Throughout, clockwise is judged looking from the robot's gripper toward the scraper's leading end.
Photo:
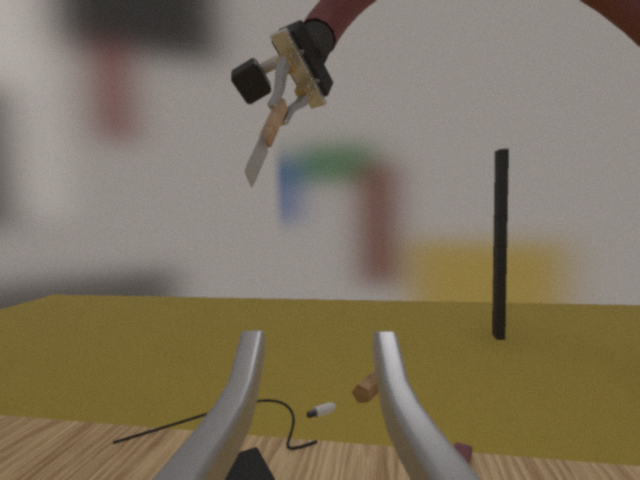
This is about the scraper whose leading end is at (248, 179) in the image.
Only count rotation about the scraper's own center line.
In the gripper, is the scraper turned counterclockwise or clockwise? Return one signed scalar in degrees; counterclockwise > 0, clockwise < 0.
16
